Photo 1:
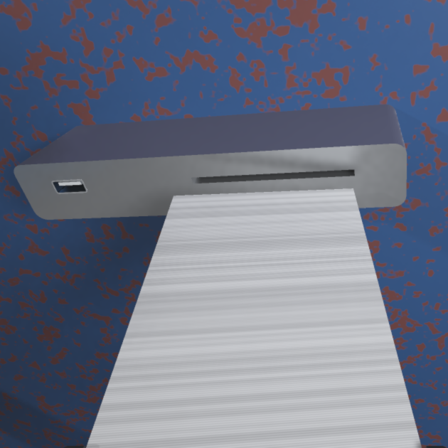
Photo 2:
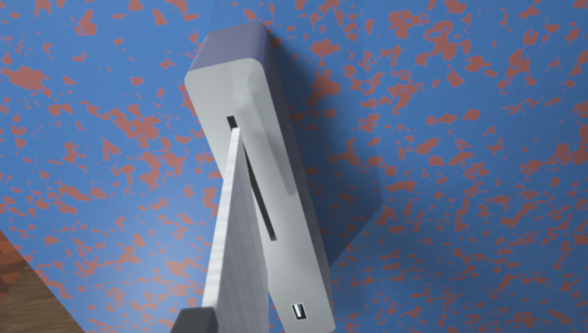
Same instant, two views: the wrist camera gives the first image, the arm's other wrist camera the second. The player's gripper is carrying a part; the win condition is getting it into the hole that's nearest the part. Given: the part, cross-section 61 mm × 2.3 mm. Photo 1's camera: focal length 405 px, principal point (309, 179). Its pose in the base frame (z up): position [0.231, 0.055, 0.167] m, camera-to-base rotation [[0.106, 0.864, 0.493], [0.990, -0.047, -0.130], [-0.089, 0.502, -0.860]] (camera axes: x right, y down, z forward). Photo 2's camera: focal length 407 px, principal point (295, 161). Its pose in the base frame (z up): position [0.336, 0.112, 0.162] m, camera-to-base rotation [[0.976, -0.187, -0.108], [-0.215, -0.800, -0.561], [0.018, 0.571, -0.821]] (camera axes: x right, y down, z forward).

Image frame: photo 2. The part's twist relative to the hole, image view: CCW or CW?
CW
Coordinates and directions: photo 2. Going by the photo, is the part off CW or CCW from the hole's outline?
It's off 6° CW.
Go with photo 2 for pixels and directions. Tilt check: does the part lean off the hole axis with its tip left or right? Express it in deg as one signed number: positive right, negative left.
-2
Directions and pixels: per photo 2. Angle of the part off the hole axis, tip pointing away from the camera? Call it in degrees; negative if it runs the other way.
10
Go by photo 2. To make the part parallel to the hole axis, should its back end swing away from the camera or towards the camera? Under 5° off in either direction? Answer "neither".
away
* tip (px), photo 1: (264, 194)
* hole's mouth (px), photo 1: (271, 176)
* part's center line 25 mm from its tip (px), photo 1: (262, 245)
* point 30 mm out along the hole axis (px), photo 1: (254, 225)
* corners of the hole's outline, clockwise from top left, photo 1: (191, 177), (354, 169), (354, 175), (192, 183)
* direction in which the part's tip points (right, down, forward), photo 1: [-0.07, -0.57, 0.82]
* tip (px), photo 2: (251, 207)
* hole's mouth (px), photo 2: (254, 185)
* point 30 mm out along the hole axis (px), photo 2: (248, 243)
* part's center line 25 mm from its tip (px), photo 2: (250, 251)
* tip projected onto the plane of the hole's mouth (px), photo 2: (254, 185)
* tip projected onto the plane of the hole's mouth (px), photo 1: (271, 176)
